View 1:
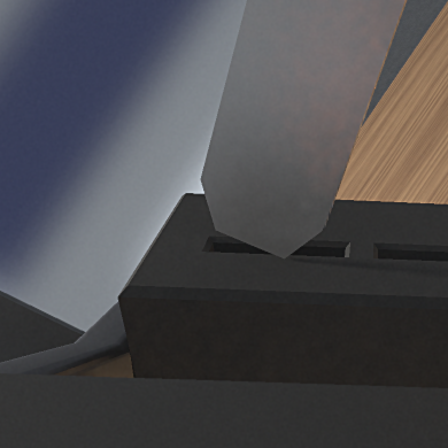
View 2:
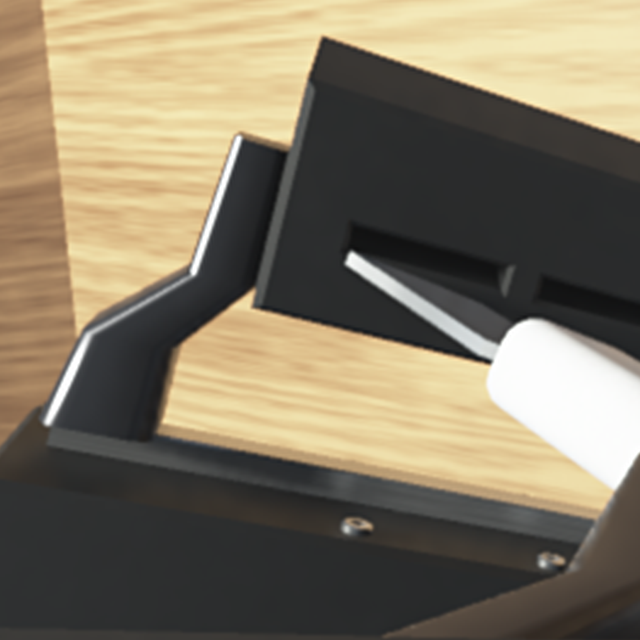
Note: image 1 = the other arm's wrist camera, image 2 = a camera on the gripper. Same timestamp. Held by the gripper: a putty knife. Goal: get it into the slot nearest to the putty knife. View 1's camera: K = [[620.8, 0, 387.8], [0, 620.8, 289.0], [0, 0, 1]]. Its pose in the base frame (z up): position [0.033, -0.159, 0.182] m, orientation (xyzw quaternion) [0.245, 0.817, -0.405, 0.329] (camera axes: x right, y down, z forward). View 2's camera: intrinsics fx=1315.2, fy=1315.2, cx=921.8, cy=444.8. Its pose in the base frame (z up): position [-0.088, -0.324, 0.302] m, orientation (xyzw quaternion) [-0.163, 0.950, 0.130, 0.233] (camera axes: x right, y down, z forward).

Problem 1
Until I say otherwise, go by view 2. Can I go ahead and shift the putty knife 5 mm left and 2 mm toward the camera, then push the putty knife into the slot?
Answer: No. That move goes the wrong way. Swing the putty knife's tail end 20° left, pivoting on its leading end. Roll it 11° counterclockwise, as seen from its tail end. Move the putty knife 5 mm right and 2 mm toward the camera. Then guide it straight in.
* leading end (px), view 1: [250, 243]
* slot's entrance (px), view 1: [277, 246]
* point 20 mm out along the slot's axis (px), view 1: [272, 143]
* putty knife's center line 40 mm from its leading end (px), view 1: [321, 17]
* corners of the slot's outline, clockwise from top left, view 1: [212, 238], [345, 243], [344, 254], [207, 249]
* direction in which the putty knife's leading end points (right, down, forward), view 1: [-0.36, 0.84, 0.40]
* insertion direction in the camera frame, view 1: [-0.05, 0.83, 0.55]
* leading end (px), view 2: [398, 272]
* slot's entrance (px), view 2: [429, 259]
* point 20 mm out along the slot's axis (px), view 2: [432, 295]
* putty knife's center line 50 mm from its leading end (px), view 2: [529, 357]
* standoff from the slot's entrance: 2 mm
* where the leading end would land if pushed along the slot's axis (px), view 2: [397, 269]
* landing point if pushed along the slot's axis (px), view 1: [251, 253]
